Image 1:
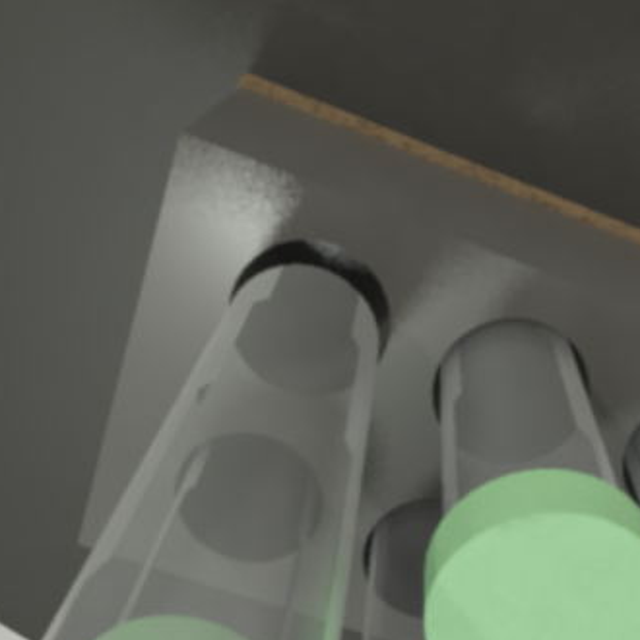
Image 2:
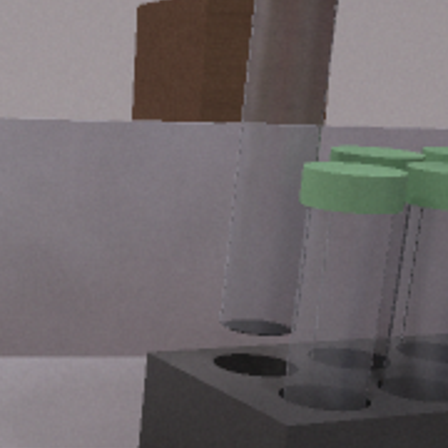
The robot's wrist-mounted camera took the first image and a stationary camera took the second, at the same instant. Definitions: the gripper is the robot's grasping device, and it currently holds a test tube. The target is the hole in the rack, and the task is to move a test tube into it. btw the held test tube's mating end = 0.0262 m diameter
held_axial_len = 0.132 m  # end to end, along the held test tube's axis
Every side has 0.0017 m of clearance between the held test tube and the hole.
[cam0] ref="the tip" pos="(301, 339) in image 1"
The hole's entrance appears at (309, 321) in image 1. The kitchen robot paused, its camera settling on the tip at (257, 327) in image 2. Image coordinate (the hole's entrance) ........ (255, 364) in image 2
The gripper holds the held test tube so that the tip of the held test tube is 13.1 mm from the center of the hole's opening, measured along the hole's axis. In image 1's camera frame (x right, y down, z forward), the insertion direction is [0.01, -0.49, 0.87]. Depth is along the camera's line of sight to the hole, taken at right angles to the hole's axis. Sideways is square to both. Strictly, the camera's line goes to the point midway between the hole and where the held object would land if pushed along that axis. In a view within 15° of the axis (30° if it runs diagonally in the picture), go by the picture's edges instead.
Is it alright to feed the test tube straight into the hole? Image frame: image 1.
Yes. It's lined up and straight, so guide it straight in.
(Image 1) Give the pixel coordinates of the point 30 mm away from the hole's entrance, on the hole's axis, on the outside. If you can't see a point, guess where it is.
(289, 383)
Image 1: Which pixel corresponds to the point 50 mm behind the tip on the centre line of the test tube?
(257, 474)
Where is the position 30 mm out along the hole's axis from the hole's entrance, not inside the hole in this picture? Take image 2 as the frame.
(265, 280)
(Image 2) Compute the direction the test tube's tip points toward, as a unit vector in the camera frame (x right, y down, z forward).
[-0.06, 0.95, 0.32]
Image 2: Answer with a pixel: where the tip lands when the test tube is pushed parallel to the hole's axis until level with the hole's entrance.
(253, 364)
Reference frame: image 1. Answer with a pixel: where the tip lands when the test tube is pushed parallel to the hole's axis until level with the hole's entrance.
(309, 314)
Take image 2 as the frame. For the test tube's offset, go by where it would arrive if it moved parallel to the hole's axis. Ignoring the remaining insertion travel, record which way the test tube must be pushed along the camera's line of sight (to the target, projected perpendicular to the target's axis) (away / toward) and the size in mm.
Toward, 0.8 mm
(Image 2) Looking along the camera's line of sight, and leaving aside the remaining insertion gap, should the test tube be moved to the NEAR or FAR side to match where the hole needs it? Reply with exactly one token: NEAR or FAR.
NEAR
